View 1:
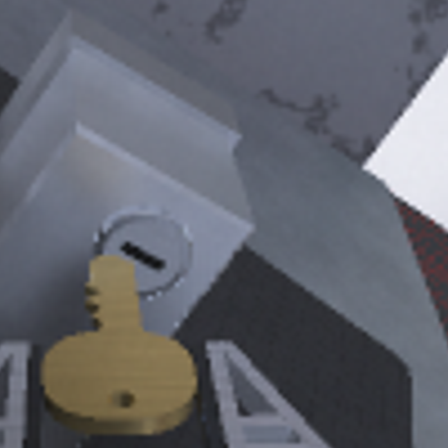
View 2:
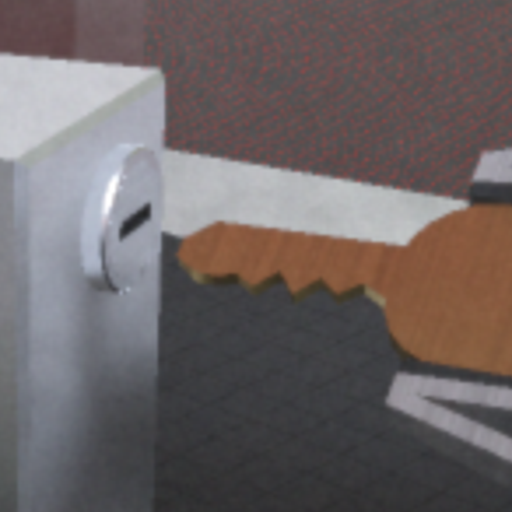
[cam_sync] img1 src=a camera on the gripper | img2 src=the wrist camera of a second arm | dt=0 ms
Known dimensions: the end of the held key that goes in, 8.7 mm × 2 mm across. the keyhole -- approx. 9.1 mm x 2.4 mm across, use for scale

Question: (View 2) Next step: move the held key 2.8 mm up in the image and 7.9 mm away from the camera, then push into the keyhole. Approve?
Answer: No. Twist the held key 32.4° clockwise, as seen from its rear end. Then make that move, and slide it straight in.

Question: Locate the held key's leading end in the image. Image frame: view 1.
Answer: (107, 259)

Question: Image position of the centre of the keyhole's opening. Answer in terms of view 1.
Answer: (142, 256)

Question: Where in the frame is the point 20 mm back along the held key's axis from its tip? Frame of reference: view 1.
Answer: (113, 321)

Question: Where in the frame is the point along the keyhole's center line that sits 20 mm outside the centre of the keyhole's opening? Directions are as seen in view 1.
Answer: (149, 313)

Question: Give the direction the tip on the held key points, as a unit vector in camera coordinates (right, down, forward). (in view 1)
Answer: [-0.02, -0.36, 0.93]

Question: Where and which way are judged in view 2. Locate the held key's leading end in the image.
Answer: (182, 251)

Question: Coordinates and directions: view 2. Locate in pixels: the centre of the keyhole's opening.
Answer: (135, 221)

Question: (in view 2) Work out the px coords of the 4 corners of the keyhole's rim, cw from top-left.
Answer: (119, 223), (150, 200), (149, 218), (119, 241)

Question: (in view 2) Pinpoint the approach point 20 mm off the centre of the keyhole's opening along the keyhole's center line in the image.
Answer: (290, 243)

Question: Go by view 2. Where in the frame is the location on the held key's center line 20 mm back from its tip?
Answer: (350, 275)

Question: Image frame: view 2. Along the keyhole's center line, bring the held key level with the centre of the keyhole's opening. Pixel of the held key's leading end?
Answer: (106, 240)

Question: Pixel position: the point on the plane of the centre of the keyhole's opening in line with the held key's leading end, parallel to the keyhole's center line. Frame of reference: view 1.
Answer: (105, 233)

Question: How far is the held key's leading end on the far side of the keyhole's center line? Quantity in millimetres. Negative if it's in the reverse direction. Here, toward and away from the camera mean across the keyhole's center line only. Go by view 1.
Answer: -5.4

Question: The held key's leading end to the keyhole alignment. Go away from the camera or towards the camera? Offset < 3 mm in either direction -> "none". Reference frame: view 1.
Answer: away
